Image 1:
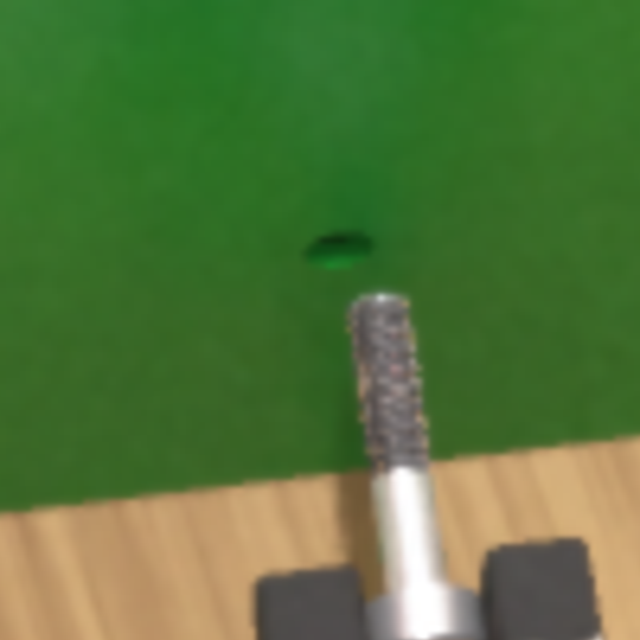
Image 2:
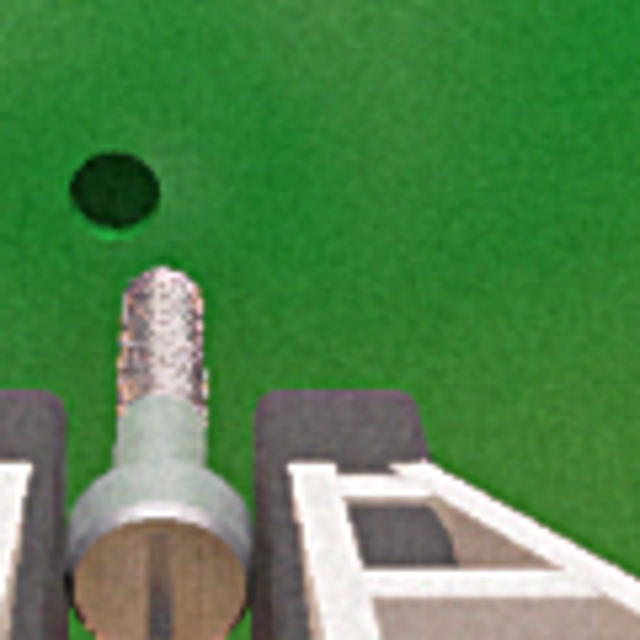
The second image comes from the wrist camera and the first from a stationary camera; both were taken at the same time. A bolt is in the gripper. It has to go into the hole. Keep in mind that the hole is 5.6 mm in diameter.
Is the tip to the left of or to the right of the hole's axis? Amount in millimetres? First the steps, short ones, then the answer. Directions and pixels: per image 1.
Tip at (376, 304), hole at (339, 250)
Gap along the axis ≈ 2.0 mm
Pushed straight in, it lands at (373, 282)
Its miss has a component of 28.8 px to the right
Scale that way ≈ 12.71 px/mm
Offset = 28.8 / 12.71 = 2.3 mm
Answer: 2.3 mm right
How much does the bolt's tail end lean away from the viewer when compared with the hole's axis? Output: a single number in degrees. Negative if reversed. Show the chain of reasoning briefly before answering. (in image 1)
If it were straight, the bolt would be seen about 63° from end-on
It's seen about 71° from end-on
Its tail end leans 71 - 63 = 8° away from the viewer, so its tip points toward the viewer
Answer: 8
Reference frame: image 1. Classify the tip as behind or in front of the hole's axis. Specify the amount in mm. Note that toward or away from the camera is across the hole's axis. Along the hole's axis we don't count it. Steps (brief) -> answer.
Image 1: tip at (376, 304), hole at (339, 250)
Image 2: tip at (161, 303), hole at (114, 195)
Let g be the gap along the axis, d the offset away from image 1's camera, and s the offset to the right in image 1
s ≈ 2.3 mm
In image 1 it looks 4.7 mm out along the axis: 0.89 g + 0.47 d = 4.7
In image 2 it looks 6.3 mm out along the axis: 0.32 g + 0.94 d - 0.14 s = 6.3
Solving: g = 1.9 mm, d = 6.4 mm
Answer: 6.4 mm behind
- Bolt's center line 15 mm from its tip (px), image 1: (402, 484)
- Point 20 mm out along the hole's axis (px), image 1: (374, 479)
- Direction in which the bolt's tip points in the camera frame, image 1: [-0.13, -0.93, 0.33]
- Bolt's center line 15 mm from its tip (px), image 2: (160, 435)
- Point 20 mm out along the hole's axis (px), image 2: (107, 317)
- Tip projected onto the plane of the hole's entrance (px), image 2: (161, 292)
